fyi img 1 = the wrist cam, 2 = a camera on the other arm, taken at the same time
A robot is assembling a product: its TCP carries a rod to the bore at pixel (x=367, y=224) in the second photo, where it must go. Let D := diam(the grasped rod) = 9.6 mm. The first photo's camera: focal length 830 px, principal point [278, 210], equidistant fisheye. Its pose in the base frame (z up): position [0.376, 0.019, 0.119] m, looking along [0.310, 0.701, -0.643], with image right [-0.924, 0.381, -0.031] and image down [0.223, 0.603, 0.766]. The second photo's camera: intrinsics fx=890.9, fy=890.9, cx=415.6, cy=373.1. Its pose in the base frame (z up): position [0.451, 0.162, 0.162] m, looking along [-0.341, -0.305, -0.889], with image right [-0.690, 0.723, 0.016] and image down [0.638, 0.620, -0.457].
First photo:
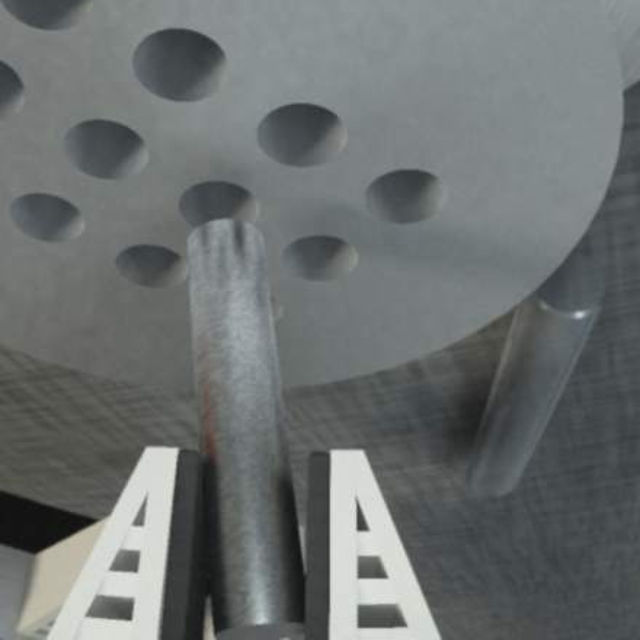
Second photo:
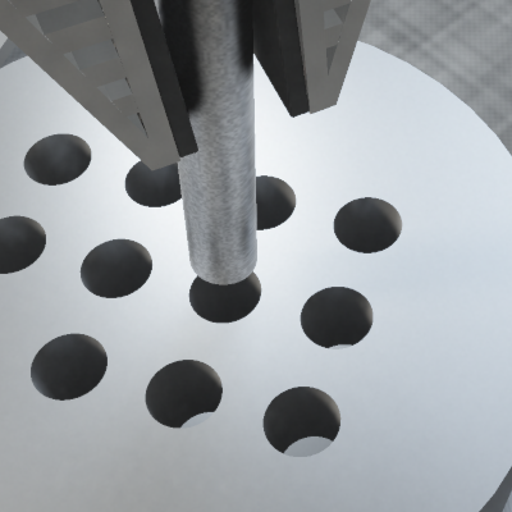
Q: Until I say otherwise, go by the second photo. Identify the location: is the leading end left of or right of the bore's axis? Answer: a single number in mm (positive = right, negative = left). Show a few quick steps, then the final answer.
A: Leading end at [223, 257], bore at [367, 224]
Gap along the axis ≈ 6.7 mm
Pushed straight in, it lands at [231, 283]
Its miss has a component of 144.3 px left
Scale that way ≈ 6.53 px/mm
Offset = 144.3 / 6.53 = 22.1 mm
So: -22.1
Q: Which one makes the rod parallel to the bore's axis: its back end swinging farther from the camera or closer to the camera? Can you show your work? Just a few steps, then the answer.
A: If it were straight, the rod would be seen about 36° from end-on
It's seen about 38° from end-on
Its back end leans 38 - 36 = 2° farther from the camera, so its leading end points closer to the camera
So: Closer
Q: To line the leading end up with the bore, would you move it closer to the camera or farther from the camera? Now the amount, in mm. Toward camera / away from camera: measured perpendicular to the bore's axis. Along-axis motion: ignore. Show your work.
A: The second photo: leading end at [223, 257], bore at [367, 224]
The first photo: leading end at [225, 243], bore at [405, 197]
Let g be the gap along the axis, d the offset away from the second photo's camera, and s the offset to the right in the second photo
s ≈ -22.1 mm
In the second photo it looks -3.8 mm out along the axis: 0.6 g + 0.79 d + 0.1 s = -3.8
In the first photo it looks 3.7 mm out along the axis: 0.76 g - 0.6 d + 0.25 s = 3.7
Solving: g = 6.6 mm, d = -7.0 mm
So: Farther, 7.0 mm
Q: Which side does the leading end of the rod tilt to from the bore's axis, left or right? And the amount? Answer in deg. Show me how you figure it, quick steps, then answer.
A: Leading end at [223, 257]
30 mm back along its center line: [212, 98]
If it were straight, that would be at [177, 107]
The difference has a component of 35.3 px right
At about 8.83 px/mm, that's 35.3 / 8.83 = 4.0 mm
Its back end leans asin(4.0 / 30) = 8° that way, so its leading end points left
So: Left, 8 degrees
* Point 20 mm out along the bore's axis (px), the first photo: [416, 328]
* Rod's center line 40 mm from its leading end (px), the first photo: [254, 552]
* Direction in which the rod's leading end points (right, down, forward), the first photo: [-0.11, -0.76, 0.64]
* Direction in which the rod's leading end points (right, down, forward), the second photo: [-0.14, 0.50, 0.85]
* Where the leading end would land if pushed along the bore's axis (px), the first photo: [228, 202]
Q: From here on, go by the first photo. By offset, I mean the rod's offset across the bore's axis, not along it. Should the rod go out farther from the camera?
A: No
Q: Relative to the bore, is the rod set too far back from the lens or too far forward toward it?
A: Too far back from the lens, 1.1 mm.
